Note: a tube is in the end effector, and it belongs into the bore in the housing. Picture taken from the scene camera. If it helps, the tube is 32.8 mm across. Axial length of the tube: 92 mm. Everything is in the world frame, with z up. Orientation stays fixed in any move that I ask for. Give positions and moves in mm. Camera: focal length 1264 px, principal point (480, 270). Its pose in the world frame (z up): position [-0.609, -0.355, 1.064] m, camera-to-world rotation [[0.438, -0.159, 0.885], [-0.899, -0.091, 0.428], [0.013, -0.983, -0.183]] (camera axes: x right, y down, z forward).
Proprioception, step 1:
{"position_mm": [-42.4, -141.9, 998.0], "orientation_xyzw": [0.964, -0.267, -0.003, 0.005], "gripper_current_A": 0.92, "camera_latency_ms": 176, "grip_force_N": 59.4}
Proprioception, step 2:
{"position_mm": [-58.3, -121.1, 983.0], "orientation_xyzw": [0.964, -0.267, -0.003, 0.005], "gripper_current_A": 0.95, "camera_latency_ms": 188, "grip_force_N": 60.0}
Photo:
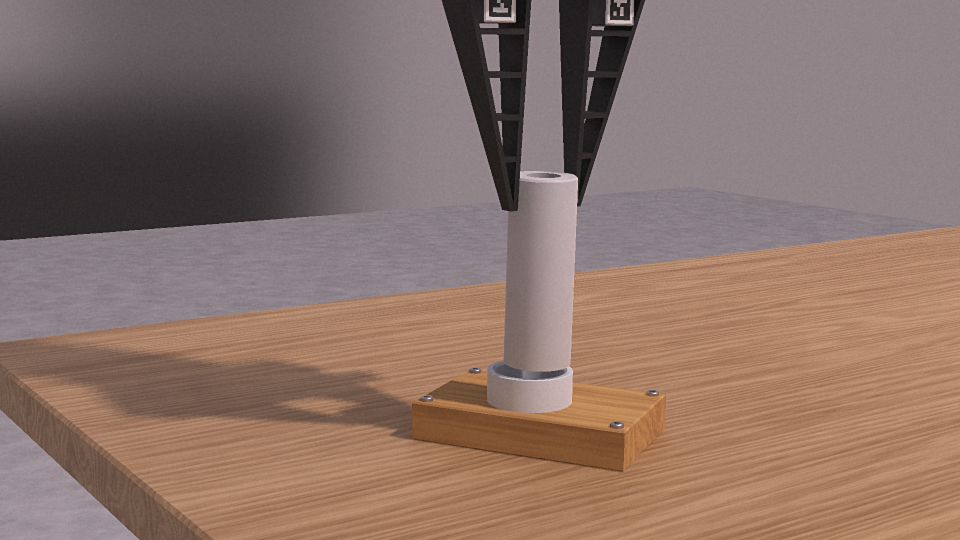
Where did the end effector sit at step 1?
[-42.4, -141.9, 998.0]

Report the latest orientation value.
[0.964, -0.267, -0.003, 0.005]
